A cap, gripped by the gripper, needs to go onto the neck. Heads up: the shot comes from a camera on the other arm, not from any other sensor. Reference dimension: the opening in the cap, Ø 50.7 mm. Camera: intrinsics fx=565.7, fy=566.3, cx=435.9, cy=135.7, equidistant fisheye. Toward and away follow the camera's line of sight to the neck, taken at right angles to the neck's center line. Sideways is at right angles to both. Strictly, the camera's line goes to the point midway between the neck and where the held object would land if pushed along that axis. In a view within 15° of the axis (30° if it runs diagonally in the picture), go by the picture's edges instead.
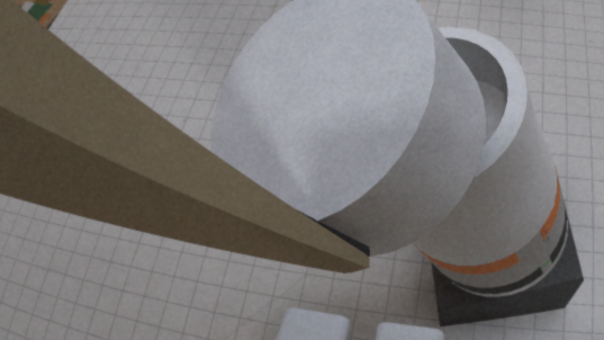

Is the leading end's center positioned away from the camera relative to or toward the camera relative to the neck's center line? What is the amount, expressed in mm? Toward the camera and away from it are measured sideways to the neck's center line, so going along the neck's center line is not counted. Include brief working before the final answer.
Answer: Leading end at (375, 141), neck at (426, 101)
Gap along the axis ≈ 5.8 mm
Pushed straight on, it lands at (384, 153)
Its miss has a component of 20.2 px toward the camera
Scale that way ≈ 3.29 px/mm
Offset = 20.2 / 3.29 = 6.1 mm
Answer: toward, 6.1 mm
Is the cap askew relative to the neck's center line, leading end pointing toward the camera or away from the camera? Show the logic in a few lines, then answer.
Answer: Leading end at (375, 141)
20 mm back along its center line: (325, 103)
If it were straight, that would be at (337, 92)
The difference has a component of 1.9 px toward the camera
At about 3.54 px/mm, that's 1.9 / 3.54 = 0.5 mm
Its tail end leans asin(0.5 / 20) = 1° that way, so its leading end points away from the camera
Answer: away
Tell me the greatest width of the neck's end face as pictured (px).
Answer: 192 px
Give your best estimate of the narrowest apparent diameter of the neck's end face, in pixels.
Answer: 150 px
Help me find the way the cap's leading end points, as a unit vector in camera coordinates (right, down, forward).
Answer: [0.42, 0.39, 0.82]
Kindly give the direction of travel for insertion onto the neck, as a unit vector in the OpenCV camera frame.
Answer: [0.30, 0.50, 0.81]
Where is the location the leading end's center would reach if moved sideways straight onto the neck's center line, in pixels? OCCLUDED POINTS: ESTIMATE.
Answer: (418, 87)
